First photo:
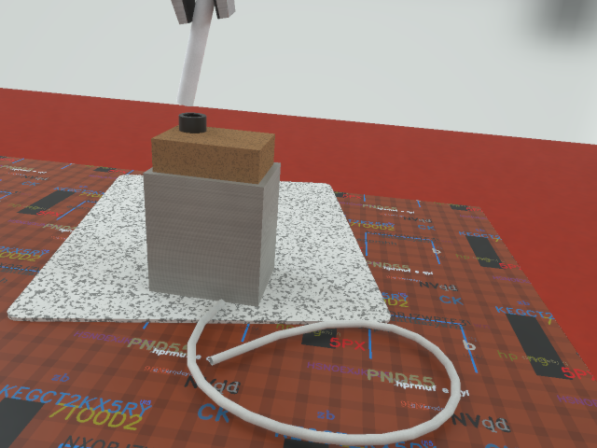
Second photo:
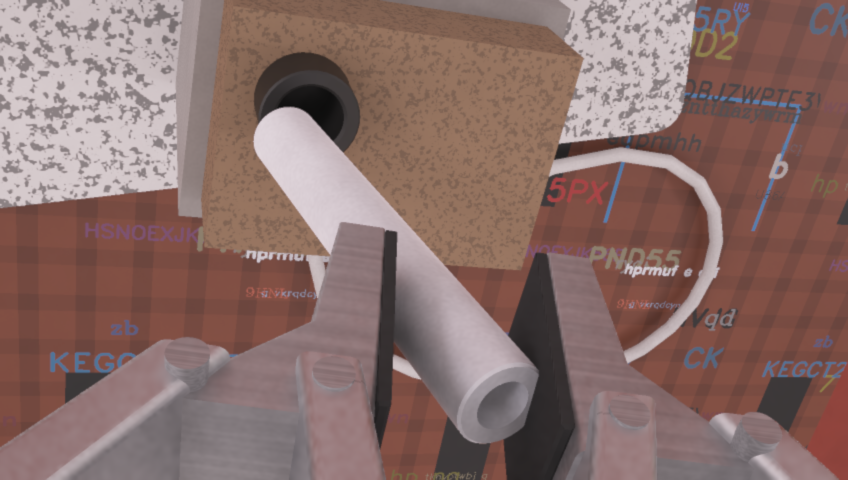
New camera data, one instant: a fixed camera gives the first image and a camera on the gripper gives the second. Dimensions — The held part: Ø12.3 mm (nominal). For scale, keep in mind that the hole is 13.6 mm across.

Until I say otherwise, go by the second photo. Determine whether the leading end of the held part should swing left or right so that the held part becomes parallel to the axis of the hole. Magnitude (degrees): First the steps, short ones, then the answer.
Leading end at (285, 137)
50 mm back along its center line: (395, 273)
If it were straight, that would be at (322, 274)
The difference has a component of 70.7 px right
At about 6.91 px/mm, that's 70.7 / 6.91 = 10.2 mm
Its tail end leans asin(10.2 / 50) = 12° that way, so its leading end points left
So: 12° right

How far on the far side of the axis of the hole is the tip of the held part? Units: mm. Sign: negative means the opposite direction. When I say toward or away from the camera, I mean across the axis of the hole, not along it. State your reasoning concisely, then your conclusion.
The second photo: leading end at (285, 137), hole at (310, 120)
The first photo: leading end at (184, 103), hole at (192, 115)
Let g be the gap along the axis, d the offset away from the second photo's camera, and s the offset to the right in the second photo
s ≈ -5.5 mm
In the second photo it looks 1.7 mm out along the axis: 0.39 g + 0.92 d + 0.03 s = 1.7
In the first photo it looks 7.9 mm out along the axis: 0.98 g - 0.19 d + 0.01 s = 7.9
Solving: g = 7.9 mm, d = -1.3 mm
So: -1.3

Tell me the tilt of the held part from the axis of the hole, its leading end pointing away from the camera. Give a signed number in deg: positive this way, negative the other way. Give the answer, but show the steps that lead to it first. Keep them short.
If it were straight, the held part would be seen about 24° from end-on
It's seen about 30° from end-on
Its tail end leans 30 - 24 = 6° farther from the camera, so its leading end points closer to the camera
So: -6
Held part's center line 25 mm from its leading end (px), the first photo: (191, 69)
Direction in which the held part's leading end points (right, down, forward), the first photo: [-0.29, 0.87, 0.39]
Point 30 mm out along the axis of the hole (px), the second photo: (332, 186)
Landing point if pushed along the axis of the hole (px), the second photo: (281, 122)
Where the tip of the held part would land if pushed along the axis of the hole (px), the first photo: (184, 114)
